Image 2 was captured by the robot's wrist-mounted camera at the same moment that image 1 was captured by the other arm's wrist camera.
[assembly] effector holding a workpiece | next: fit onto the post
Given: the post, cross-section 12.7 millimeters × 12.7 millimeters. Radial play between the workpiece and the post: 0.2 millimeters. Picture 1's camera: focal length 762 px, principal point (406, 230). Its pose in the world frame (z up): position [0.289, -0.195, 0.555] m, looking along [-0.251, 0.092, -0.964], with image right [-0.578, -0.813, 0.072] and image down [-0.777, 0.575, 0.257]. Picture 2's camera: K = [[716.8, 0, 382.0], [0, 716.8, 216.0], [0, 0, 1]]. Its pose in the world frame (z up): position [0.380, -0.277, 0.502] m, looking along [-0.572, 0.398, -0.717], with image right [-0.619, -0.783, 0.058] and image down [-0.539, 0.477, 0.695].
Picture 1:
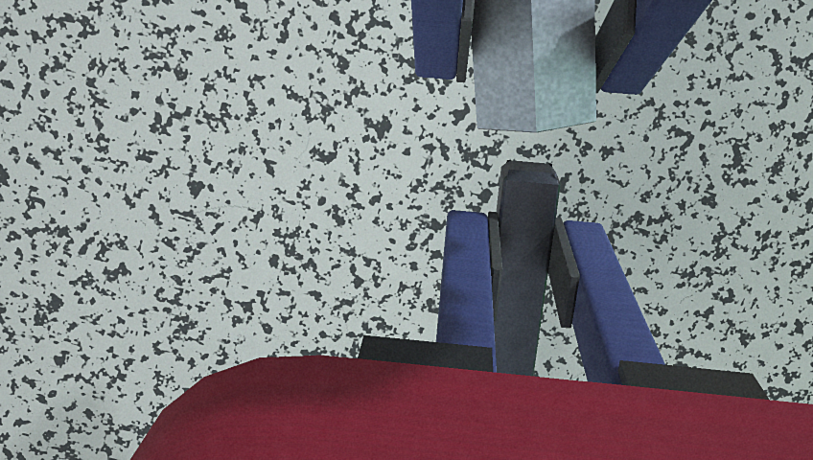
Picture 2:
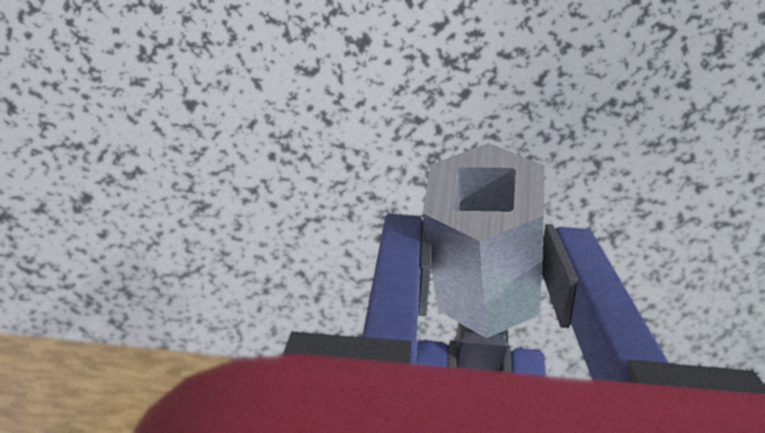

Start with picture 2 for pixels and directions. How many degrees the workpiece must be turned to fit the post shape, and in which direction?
4° counterclockwise
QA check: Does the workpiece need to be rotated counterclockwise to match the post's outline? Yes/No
Yes
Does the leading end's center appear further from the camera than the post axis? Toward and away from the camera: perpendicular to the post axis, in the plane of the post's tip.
Yes
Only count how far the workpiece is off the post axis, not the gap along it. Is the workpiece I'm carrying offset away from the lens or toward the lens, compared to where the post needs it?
It's offset away from the lens.
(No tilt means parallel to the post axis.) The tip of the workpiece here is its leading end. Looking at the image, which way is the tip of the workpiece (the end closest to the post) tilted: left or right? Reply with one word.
right
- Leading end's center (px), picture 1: (535, 119)
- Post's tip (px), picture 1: (531, 166)
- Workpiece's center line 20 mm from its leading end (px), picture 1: (532, 27)
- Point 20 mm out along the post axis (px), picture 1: (542, 77)
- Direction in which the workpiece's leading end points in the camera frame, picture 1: [0.09, 0.94, 0.32]
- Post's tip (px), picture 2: (485, 319)
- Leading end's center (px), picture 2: (490, 289)
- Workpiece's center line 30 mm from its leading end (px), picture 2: (485, 211)
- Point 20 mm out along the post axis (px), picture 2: (495, 273)
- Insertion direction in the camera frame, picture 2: [-0.02, 0.66, 0.75]
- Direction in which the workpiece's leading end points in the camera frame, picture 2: [0.14, 0.66, 0.74]
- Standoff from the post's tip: 10 mm
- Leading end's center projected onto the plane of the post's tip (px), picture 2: (484, 312)
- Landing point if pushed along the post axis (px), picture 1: (529, 164)
